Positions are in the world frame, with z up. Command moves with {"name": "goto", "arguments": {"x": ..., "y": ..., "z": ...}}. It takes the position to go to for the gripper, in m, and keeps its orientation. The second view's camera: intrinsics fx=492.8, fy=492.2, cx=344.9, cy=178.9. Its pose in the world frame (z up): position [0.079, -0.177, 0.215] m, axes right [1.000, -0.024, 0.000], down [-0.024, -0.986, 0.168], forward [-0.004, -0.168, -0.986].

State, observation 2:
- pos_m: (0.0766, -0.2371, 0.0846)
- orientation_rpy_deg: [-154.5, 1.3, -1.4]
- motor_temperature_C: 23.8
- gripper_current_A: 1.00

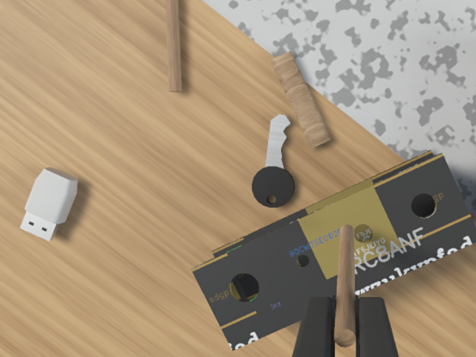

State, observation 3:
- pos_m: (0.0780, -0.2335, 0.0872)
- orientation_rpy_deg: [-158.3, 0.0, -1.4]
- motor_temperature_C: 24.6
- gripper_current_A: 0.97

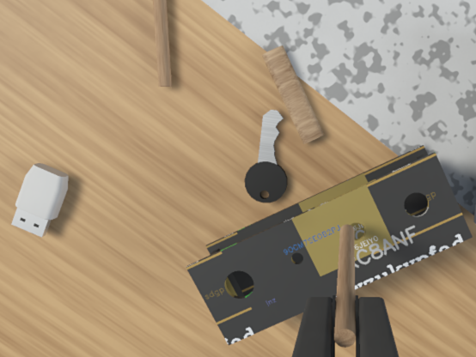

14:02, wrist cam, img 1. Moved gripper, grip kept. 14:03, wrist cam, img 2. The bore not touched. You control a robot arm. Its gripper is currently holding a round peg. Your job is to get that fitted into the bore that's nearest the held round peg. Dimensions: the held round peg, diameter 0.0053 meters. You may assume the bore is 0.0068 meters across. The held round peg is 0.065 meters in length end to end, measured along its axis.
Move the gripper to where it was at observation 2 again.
{"name": "goto", "arguments": {"x": 0.0766, "y": -0.2371, "z": 0.0846}}
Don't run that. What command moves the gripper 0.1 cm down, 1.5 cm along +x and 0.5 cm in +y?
{"name": "goto", "arguments": {"x": 0.0930, "y": -0.2285, "z": 0.0862}}
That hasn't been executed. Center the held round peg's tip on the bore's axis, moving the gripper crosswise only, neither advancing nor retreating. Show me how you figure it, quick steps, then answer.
Now at (0.0780, -0.2335, 0.0872)
Move by (0.0035, -0.0029, 0.0000)
x: 0.0780 + 0.0035 = 0.0815
y: -0.2335 - 0.0029 = -0.2364
z: 0.0872 + 0.0000 = 0.0872
Answer: {"name": "goto", "arguments": {"x": 0.0815, "y": -0.2364, "z": 0.0872}}
